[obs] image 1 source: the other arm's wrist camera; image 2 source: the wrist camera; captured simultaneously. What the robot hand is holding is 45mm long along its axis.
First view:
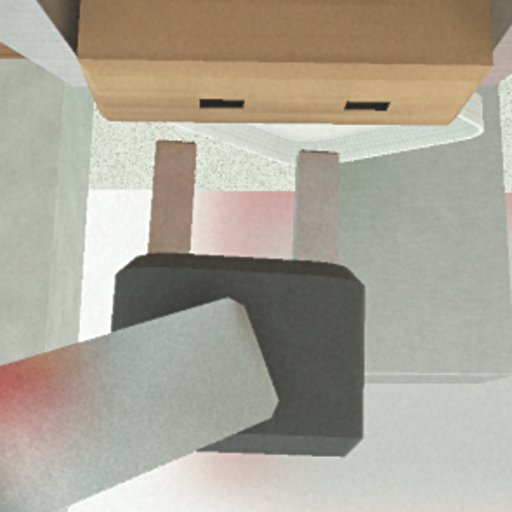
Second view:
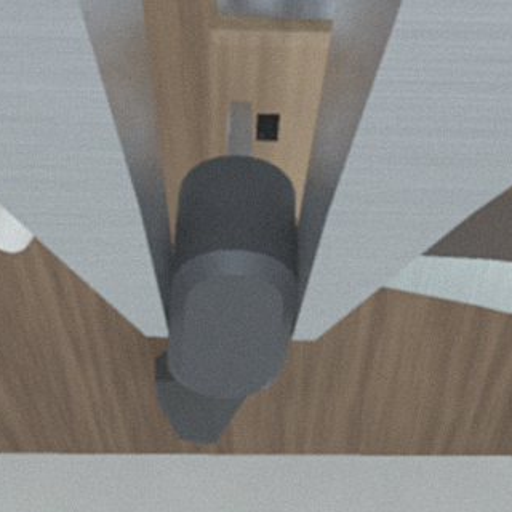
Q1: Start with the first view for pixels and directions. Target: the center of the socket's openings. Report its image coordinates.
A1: (294, 105)
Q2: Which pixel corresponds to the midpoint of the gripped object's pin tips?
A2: (247, 148)
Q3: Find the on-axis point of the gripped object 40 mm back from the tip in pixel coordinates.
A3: (234, 415)
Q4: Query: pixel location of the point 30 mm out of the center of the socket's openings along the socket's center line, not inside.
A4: (296, 304)
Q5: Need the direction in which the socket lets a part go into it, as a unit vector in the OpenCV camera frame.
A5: [0.00, -0.96, 0.28]
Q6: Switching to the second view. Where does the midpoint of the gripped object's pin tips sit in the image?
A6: (234, 161)
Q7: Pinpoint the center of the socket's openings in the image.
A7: (265, 170)
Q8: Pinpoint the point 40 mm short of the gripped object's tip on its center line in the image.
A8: (230, 318)
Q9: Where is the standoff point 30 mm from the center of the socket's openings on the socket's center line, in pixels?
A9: (263, 283)
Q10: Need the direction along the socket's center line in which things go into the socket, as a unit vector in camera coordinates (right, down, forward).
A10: [0.03, -0.84, 0.55]
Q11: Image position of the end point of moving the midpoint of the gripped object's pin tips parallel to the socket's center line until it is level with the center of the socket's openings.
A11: (234, 143)
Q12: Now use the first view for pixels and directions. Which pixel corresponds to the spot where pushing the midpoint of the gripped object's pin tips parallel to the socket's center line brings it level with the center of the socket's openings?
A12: (247, 116)
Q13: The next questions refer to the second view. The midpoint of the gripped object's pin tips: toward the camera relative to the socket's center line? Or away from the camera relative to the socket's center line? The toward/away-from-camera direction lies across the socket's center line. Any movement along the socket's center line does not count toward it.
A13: Toward
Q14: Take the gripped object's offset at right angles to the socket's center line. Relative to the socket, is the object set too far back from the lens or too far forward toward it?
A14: Too far forward toward the lens, 7.1 mm.
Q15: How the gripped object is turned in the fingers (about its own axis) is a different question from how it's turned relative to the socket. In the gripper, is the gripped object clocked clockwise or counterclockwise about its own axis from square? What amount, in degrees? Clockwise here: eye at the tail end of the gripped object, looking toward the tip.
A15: Clockwise, 4 degrees
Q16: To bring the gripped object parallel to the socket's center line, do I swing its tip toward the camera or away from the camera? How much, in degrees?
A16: Toward, 2 degrees
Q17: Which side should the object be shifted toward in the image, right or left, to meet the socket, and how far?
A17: Right, 6.2 mm
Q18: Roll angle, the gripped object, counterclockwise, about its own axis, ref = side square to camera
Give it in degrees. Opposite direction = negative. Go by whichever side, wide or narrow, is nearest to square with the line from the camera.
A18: -4
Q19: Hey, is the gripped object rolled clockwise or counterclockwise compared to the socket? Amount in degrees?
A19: Clockwise, 4 degrees
